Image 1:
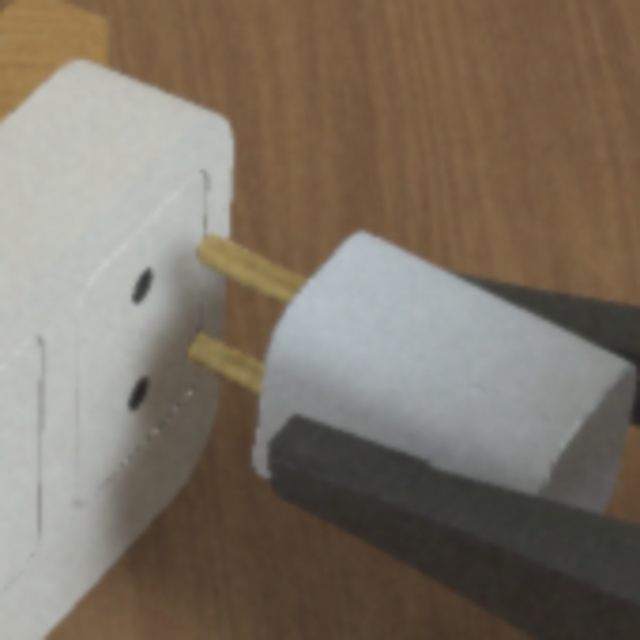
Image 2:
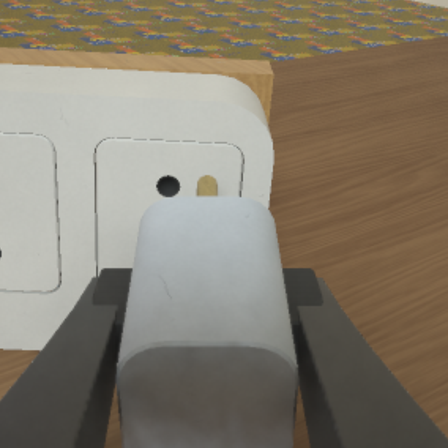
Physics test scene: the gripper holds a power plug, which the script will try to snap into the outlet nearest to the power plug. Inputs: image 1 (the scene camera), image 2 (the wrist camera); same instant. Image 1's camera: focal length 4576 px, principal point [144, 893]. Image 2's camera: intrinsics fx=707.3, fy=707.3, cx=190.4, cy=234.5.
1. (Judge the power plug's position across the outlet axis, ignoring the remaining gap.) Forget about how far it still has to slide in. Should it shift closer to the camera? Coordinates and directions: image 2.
No
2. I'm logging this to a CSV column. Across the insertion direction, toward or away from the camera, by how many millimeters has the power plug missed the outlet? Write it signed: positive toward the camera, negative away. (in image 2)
2.9
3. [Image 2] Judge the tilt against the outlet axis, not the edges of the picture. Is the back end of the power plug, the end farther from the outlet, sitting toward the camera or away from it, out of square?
Away from it
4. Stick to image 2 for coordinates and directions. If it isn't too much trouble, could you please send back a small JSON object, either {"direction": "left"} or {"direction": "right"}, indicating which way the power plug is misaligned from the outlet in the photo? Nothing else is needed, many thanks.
{"direction": "right"}
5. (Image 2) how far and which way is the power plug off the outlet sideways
9.0 mm right
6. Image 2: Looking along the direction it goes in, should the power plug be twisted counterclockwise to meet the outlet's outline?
No.
